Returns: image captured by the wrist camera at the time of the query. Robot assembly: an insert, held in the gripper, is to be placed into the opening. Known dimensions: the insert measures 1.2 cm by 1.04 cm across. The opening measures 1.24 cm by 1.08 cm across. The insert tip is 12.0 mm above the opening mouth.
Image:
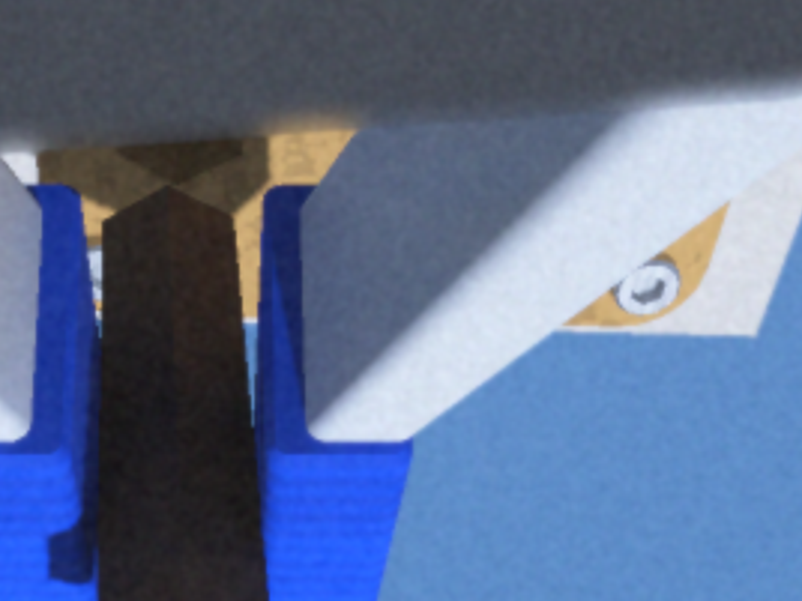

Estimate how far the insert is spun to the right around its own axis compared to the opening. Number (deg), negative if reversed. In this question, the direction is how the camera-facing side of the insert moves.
-2
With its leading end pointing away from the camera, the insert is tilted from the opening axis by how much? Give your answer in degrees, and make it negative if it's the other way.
1
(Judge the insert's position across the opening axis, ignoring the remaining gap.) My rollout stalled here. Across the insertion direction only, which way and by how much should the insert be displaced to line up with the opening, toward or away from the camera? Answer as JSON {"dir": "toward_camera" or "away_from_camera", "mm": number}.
{"dir": "toward_camera", "mm": 4.7}
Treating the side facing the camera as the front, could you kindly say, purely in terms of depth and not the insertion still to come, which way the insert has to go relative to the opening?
Toward the front
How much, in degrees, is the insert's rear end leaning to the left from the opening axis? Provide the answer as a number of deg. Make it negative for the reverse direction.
-3
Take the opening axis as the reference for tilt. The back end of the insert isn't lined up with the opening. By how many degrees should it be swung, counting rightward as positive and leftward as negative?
-3°
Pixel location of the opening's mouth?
(178, 119)
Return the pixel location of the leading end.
(169, 251)
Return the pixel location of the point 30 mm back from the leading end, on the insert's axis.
(179, 510)
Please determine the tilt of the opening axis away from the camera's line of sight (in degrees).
30°
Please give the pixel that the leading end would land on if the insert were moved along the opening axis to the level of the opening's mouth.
(172, 170)
